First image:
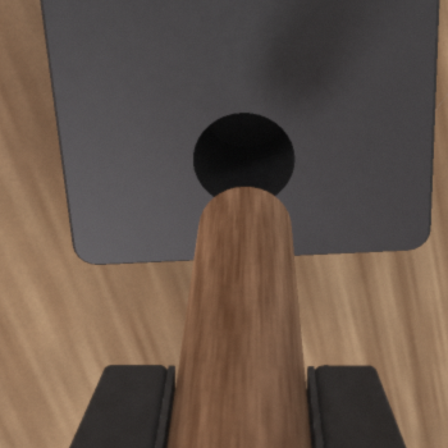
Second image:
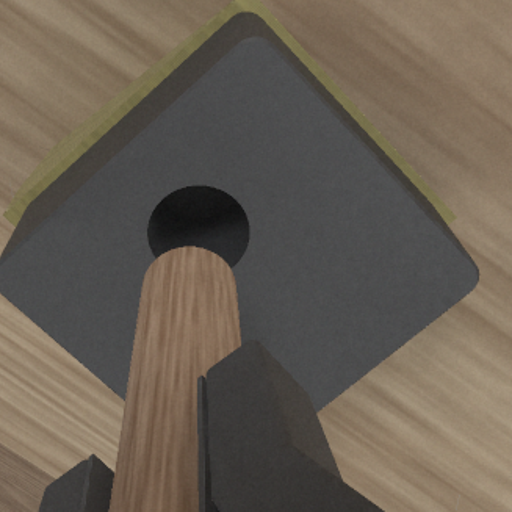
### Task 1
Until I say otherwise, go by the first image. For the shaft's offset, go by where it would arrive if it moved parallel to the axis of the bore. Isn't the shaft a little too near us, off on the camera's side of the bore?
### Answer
No
